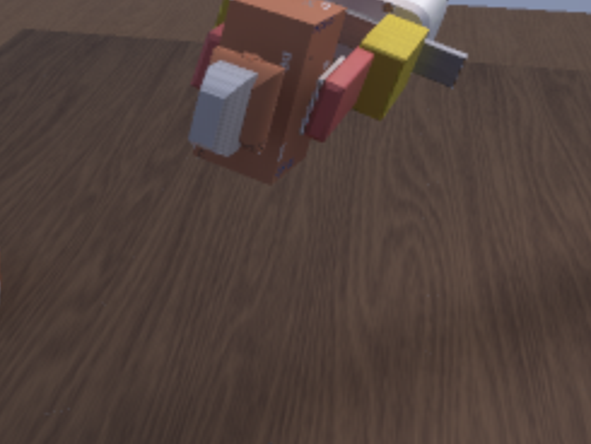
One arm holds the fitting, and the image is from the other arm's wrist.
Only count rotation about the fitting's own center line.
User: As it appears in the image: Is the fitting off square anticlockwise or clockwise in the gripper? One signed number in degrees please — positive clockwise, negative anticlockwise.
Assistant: -5
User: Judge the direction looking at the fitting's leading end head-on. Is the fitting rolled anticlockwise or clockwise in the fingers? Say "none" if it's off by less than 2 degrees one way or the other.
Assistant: anticlockwise
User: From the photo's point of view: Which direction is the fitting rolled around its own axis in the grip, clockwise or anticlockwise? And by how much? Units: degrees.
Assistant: 5 degrees anticlockwise
